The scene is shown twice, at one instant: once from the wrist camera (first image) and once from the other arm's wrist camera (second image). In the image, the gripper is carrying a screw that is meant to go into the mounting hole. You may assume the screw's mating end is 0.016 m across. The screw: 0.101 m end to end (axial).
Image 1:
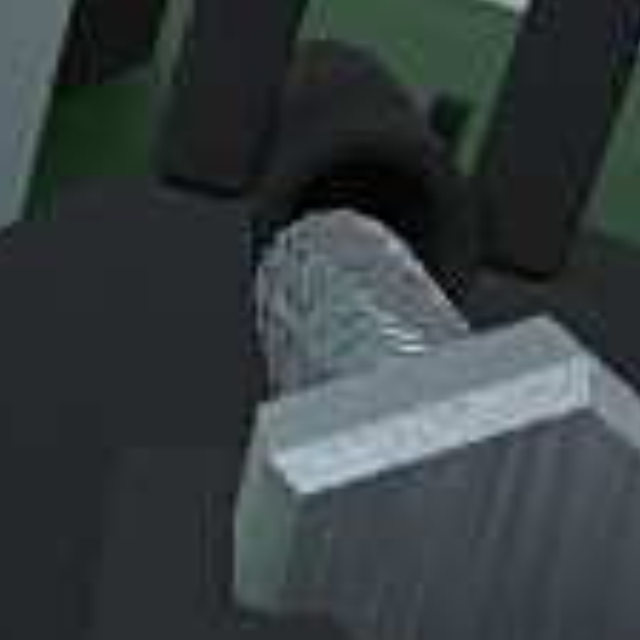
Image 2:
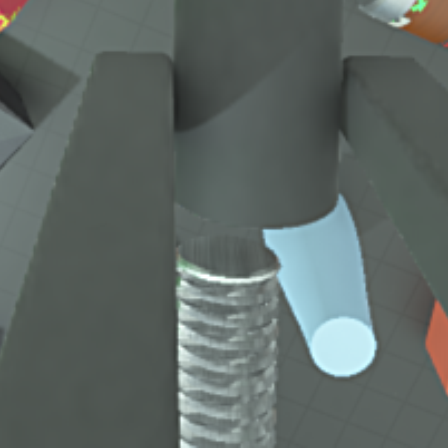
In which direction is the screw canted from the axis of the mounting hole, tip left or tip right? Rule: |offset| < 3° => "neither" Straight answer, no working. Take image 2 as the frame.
neither
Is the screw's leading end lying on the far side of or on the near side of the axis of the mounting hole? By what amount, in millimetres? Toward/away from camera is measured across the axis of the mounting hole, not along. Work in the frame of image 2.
3.0 mm to the far side
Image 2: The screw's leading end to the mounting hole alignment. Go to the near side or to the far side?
Near side
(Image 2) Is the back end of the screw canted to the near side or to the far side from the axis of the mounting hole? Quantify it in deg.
5.5° to the near side
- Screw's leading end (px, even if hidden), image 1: x=336, y=289
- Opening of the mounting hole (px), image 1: x=367, y=240
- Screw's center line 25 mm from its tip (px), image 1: x=359, y=340
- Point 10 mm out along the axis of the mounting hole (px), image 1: x=376, y=264
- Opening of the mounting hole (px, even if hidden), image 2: x=252, y=193
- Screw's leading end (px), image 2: x=227, y=253
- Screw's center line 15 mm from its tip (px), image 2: x=223, y=360
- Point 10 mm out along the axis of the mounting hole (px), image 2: x=250, y=263
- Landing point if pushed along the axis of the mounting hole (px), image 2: x=228, y=183
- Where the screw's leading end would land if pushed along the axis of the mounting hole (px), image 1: x=328, y=263
